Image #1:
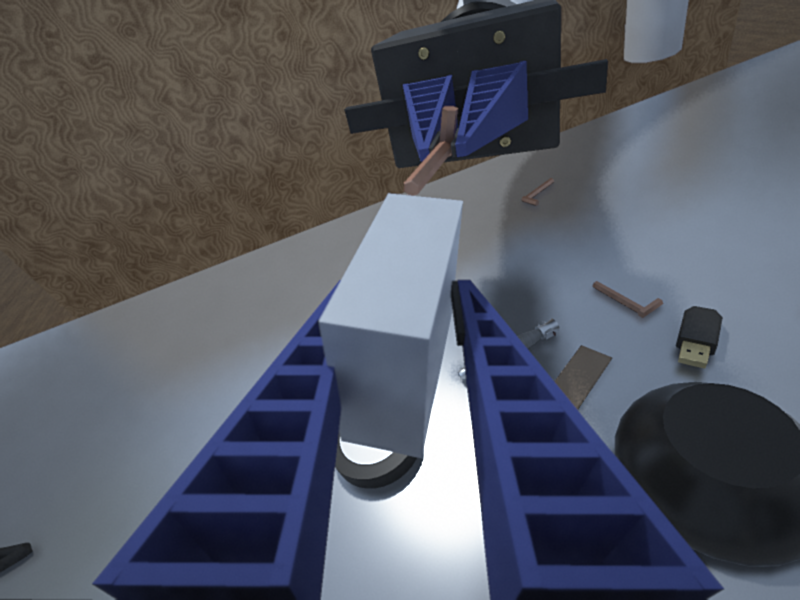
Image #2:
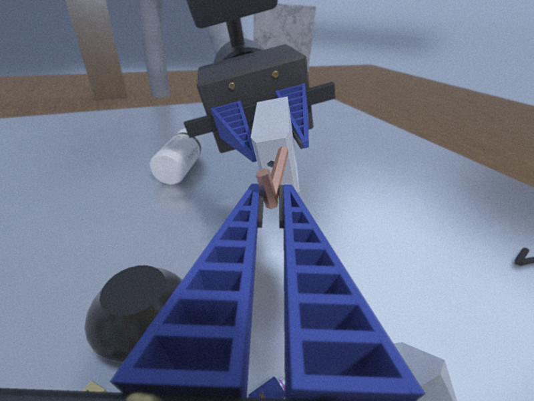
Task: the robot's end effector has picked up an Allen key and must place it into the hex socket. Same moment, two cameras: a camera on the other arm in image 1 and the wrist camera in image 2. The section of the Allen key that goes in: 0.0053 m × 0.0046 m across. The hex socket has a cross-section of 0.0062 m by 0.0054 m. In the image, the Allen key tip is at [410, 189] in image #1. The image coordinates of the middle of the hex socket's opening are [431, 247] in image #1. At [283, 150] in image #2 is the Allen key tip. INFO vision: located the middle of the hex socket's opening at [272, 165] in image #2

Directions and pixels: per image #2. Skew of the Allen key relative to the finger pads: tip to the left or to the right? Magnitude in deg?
right, 8.6 degrees
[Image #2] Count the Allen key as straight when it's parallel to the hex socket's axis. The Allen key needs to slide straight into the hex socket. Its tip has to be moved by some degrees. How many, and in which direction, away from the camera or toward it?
2.3 degrees, away from the camera.
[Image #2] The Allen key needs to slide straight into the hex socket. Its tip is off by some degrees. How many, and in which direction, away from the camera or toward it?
2.3 degrees, toward the camera.
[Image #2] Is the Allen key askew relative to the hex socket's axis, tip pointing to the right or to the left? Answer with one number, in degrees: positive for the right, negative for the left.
8.2
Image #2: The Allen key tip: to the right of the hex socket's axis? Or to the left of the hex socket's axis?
right
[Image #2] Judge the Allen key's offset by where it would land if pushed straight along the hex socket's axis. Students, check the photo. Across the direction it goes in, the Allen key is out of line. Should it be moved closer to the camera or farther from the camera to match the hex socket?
Farther
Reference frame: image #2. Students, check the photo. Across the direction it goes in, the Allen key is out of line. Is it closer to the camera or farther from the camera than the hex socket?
Closer
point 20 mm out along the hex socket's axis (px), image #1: [441, 214]
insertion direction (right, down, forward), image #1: [-0.22, 0.64, -0.74]
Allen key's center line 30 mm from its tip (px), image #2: [273, 189]
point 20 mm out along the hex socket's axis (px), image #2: [271, 187]
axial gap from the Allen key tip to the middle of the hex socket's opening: 9.5 mm
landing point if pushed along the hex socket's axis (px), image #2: [283, 141]
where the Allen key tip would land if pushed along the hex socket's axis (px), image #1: [403, 204]
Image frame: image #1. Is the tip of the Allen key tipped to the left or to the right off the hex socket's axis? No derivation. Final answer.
left
